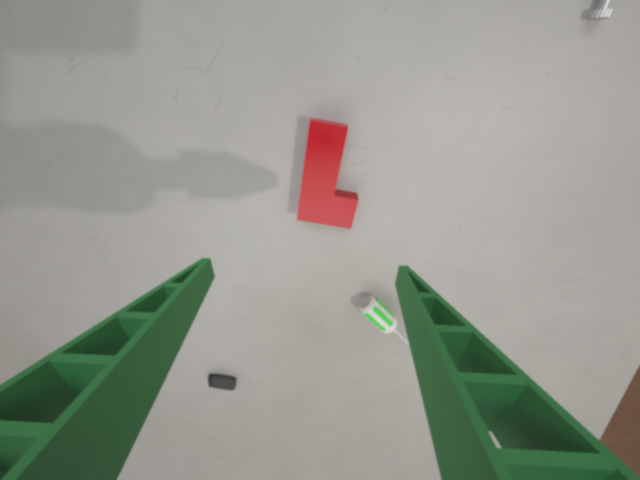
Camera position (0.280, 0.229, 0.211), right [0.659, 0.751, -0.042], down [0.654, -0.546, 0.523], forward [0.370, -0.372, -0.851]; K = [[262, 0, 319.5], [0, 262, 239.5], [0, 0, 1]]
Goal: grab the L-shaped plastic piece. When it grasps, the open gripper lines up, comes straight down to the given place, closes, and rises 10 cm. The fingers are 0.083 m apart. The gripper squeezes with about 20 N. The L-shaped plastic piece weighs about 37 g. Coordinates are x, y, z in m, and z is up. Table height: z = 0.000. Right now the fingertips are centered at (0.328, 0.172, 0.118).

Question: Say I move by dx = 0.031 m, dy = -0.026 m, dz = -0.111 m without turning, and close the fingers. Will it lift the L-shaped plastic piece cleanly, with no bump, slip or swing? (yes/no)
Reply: no

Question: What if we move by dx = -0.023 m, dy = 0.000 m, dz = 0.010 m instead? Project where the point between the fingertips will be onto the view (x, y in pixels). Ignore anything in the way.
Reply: (259, 251)

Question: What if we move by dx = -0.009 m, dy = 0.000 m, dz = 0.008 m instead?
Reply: (286, 270)

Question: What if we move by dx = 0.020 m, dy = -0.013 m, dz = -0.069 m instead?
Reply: (318, 237)

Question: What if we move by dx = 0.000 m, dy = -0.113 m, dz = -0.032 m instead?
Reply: (192, 322)
